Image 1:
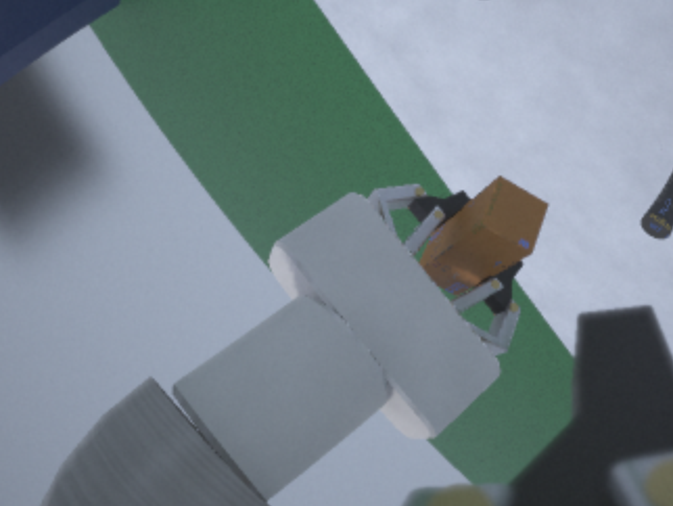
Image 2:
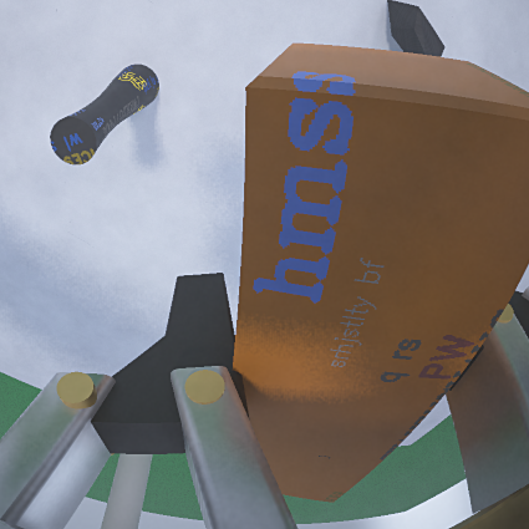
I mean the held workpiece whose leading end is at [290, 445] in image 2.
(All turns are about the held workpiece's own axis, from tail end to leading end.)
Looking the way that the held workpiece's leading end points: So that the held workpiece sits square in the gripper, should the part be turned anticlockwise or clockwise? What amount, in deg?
anticlockwise, 25 deg
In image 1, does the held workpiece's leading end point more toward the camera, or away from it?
toward
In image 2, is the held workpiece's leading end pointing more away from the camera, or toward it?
away
